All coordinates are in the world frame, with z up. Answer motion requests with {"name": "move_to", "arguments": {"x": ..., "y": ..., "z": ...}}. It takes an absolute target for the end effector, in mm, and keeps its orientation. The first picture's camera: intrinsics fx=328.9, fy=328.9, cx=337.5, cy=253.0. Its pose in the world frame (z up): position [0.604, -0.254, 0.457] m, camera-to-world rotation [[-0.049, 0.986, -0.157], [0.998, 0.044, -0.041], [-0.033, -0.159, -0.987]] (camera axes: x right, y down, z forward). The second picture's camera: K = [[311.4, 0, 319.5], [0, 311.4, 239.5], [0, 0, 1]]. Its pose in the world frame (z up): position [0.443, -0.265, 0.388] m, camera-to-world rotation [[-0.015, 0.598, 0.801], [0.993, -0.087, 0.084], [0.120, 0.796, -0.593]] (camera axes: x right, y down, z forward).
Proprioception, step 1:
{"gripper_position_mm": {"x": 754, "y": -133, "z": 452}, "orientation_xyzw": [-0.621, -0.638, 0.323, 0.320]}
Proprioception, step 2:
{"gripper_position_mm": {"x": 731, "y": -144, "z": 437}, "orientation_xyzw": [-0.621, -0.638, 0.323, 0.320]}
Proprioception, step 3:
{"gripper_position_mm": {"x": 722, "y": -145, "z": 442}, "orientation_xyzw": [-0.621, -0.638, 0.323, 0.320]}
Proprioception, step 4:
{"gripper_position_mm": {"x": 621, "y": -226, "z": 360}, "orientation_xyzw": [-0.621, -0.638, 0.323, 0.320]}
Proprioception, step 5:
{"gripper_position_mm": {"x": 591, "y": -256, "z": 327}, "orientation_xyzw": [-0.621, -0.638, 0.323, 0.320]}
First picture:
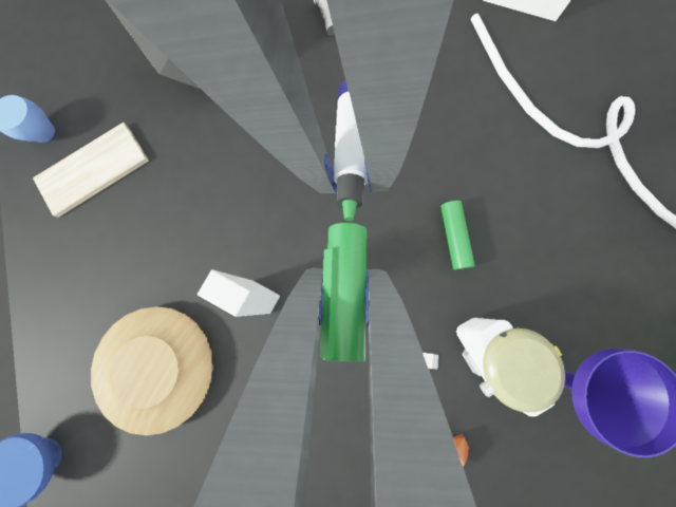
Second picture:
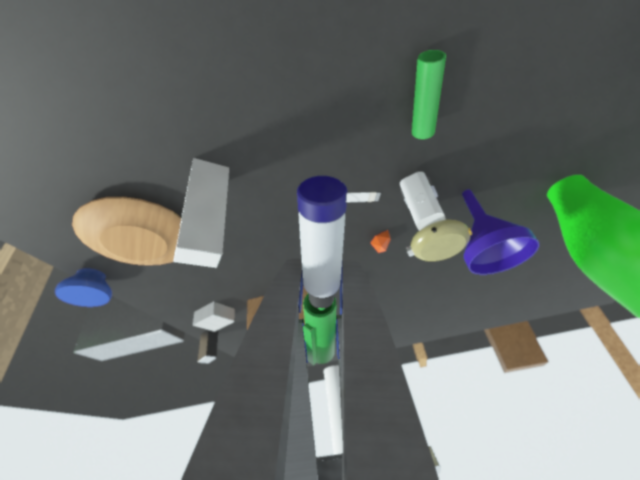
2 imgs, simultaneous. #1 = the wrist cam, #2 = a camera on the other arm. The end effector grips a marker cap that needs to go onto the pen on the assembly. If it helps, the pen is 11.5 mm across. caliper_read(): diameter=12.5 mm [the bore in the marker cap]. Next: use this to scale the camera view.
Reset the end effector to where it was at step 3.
{"name": "move_to", "arguments": {"x": 722, "y": -145, "z": 442}}

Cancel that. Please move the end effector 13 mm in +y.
{"name": "move_to", "arguments": {"x": 591, "y": -243, "z": 327}}

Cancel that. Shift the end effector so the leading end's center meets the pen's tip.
{"name": "move_to", "arguments": {"x": 588, "y": -256, "z": 331}}
